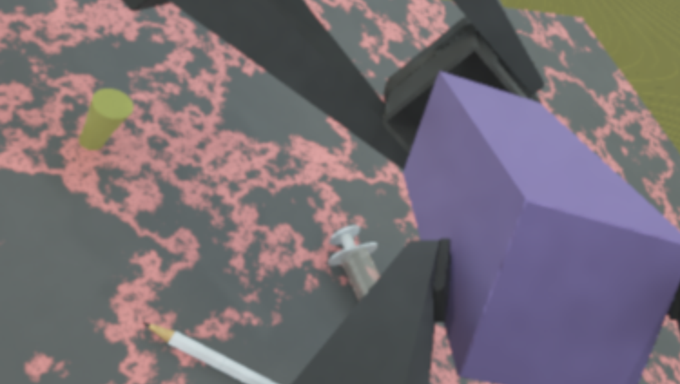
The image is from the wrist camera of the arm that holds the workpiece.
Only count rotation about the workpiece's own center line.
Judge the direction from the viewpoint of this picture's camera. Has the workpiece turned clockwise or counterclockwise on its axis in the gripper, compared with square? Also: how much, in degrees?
Clockwise, 21°
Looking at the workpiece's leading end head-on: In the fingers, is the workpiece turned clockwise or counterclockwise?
Counterclockwise
